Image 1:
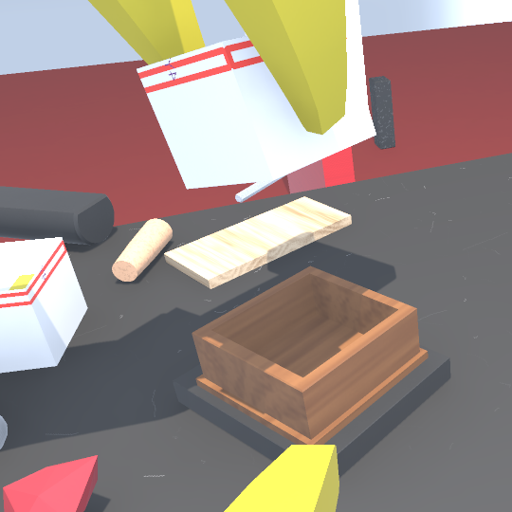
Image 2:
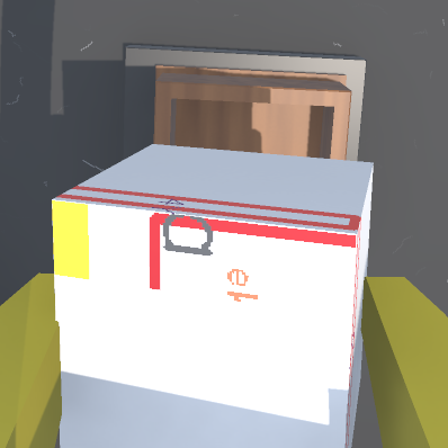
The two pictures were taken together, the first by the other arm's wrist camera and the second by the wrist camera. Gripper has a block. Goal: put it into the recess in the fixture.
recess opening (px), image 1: (306, 319)
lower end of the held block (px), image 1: (282, 161)
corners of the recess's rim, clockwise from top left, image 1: (211, 330), (309, 273), (398, 309), (303, 377)
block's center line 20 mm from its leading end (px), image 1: (258, 95)
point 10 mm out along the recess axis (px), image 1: (302, 294)
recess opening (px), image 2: (248, 181)
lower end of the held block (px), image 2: (255, 259)
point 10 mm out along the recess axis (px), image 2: (249, 192)
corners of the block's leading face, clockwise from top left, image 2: (152, 143), (373, 162), (360, 378), (153, 343)
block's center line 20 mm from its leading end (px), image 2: (225, 309)
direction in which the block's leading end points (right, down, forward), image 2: [0.26, -0.16, 0.95]
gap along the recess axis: 5.6 cm
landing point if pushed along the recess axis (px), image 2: (246, 175)
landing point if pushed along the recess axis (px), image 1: (308, 316)

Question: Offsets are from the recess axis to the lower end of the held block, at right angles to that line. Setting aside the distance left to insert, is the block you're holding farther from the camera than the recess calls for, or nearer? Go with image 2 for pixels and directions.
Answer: Nearer

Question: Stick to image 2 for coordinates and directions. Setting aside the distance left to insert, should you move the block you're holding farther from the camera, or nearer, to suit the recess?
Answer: Farther

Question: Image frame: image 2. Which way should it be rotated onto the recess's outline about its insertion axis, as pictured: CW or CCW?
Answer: CW

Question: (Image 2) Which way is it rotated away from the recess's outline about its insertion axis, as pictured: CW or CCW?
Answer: CCW

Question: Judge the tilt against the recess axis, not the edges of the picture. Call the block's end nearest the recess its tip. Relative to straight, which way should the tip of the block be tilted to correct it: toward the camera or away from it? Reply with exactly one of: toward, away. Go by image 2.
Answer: toward

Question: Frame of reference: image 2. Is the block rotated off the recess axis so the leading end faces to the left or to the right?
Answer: right

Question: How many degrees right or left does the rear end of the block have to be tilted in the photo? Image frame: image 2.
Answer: 16° right.

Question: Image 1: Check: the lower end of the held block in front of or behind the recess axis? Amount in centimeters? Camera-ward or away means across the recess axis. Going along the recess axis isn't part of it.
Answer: behind, 0.1 cm

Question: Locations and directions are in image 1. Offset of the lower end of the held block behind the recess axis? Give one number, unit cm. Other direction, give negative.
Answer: 0.1

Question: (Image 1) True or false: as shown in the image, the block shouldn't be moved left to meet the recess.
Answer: False

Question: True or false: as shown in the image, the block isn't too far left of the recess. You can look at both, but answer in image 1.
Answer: True
